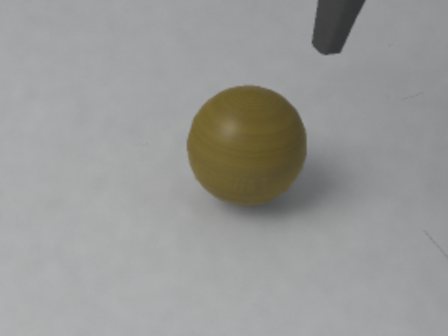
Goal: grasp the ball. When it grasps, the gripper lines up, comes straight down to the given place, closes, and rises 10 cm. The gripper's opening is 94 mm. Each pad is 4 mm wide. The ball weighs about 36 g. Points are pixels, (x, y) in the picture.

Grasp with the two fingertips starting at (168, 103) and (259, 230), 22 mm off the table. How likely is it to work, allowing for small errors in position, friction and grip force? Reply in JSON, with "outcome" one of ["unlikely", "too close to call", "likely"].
{"outcome": "too close to call"}
